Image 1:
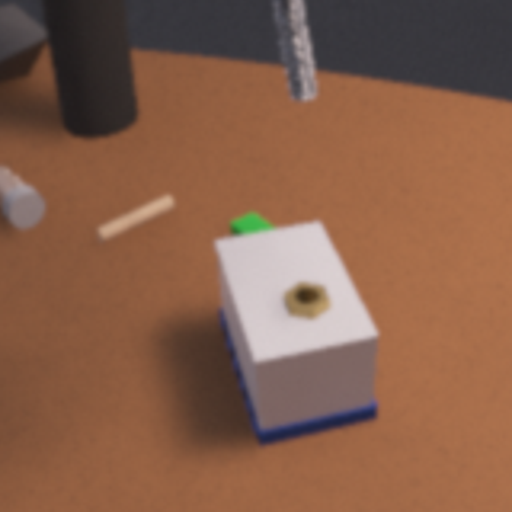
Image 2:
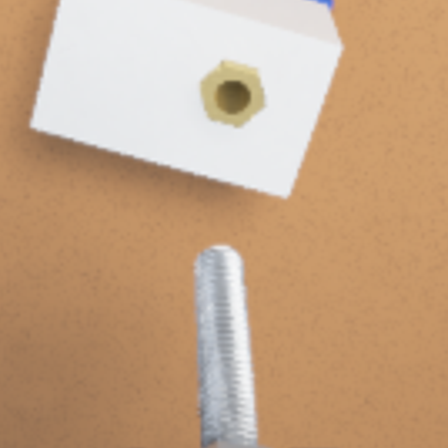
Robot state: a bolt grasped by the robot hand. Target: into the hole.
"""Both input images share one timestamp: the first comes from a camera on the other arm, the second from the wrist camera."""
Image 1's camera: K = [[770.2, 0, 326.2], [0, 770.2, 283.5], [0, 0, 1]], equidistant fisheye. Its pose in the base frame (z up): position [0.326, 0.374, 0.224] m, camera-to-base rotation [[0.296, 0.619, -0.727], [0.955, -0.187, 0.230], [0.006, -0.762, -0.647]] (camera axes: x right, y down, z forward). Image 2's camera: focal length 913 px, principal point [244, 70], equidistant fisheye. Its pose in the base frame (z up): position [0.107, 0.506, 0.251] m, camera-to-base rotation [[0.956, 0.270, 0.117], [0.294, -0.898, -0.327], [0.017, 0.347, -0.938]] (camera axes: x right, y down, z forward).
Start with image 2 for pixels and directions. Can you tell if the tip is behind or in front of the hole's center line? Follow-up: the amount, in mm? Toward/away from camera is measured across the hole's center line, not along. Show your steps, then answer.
Image 2: tip at [218, 262], hole at [232, 97]
Image 1: tip at [303, 94], hole at [306, 295]
Let g be the gap along the axis, d the offset away from image 2's camera, and s the offset to the right in image 2
s ≈ -2.7 mm
In image 2 it looks 27.0 mm out along the axis: 0.37 g + 0.93 d + 0.01 s = 27.0
In image 1 it looks 59.0 mm out along the axis: 0.75 g - 0.35 d - 0.56 s = 59.0
Solving: g = 76.1 mm, d = -1.2 mm
Answer: In front, 1.2 mm
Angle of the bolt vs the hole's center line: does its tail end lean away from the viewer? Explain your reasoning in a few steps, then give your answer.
If it were straight, the bolt would be seen about 32° from end-on
It's seen about 42° from end-on
Its tail end leans 42 - 32 = 10° away from the viewer, so its tip points toward the viewer
Answer: Yes
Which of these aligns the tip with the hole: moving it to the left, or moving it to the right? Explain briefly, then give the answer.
Tip at [218, 262], hole at [232, 97]
Gap along the axis ≈ 75.8 mm
Pushed straight in, it lands at [221, 91]
Its miss has a component of 11.0 px to the left
Scale that way ≈ 4.16 px/mm
Offset = 11.0 / 4.16 = 2.6 mm
Answer: Right
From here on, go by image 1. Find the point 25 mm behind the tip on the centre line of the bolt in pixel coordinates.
[291, 20]
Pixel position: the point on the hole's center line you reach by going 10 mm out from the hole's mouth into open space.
[306, 273]
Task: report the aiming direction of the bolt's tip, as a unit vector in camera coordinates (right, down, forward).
[0.12, 0.66, 0.74]
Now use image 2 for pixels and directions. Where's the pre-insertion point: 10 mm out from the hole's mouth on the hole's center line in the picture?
[232, 113]
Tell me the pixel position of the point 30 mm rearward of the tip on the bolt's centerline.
[226, 405]
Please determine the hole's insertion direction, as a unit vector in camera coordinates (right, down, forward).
[-0.02, -0.35, 0.94]
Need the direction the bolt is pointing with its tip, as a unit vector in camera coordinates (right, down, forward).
[-0.06, -0.51, 0.86]
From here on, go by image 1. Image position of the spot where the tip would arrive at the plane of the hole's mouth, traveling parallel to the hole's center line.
[306, 290]
